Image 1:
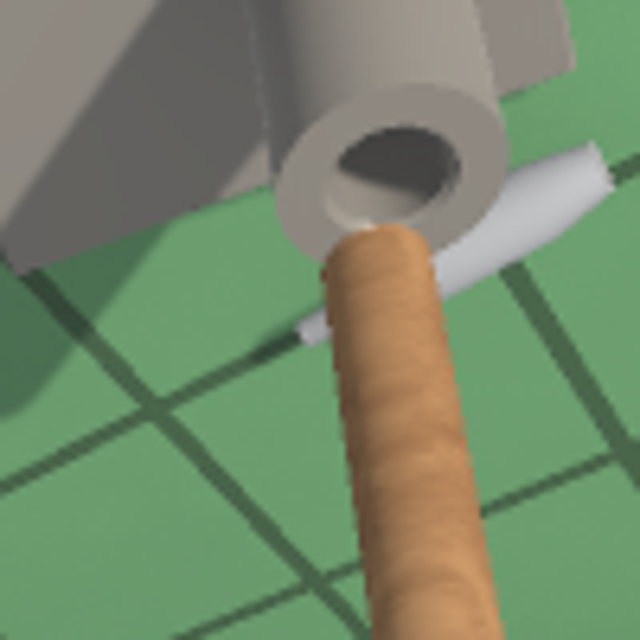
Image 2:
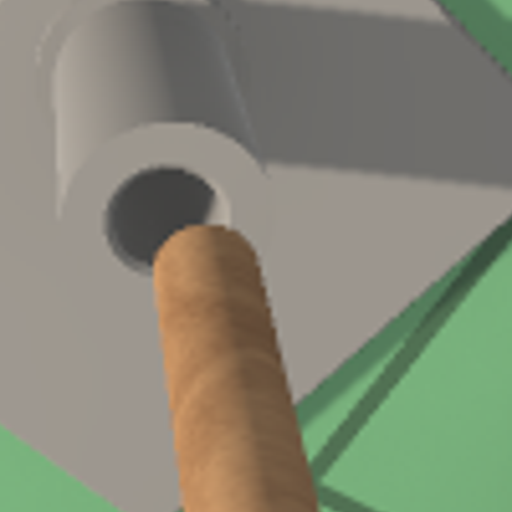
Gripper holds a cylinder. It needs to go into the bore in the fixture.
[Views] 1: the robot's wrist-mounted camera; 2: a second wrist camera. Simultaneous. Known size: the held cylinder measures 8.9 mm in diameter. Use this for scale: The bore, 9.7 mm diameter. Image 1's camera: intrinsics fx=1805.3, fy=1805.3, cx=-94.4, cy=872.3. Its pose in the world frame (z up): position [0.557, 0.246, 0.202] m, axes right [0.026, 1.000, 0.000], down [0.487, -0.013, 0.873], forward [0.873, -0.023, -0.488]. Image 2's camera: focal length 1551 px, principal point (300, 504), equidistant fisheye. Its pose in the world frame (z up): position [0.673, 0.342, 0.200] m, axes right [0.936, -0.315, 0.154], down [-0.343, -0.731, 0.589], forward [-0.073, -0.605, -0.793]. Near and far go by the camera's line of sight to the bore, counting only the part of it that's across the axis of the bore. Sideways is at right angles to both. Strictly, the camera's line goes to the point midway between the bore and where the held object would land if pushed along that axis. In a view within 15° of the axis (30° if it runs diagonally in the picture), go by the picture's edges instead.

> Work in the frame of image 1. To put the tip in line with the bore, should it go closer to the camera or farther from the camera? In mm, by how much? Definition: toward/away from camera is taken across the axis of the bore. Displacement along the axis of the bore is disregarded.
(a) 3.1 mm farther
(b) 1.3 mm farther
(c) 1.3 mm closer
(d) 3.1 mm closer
c
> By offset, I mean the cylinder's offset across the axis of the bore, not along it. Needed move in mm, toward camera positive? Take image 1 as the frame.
1.3 mm
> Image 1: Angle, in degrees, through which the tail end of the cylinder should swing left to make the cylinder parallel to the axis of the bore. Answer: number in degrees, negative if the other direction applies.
-1
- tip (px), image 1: (376, 268)
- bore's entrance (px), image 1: (390, 182)
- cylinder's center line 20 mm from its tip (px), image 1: (406, 449)
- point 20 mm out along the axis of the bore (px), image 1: (424, 359)
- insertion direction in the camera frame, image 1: [0.00, -0.87, 0.49]
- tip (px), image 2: (206, 271)
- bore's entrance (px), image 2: (168, 222)
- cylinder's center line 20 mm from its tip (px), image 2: (230, 404)
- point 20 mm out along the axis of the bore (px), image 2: (189, 336)
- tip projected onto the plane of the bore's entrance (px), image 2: (197, 230)
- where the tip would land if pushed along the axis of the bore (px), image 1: (364, 202)
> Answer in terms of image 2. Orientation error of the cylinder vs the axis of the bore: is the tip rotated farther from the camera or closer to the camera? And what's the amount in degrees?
1 degree closer
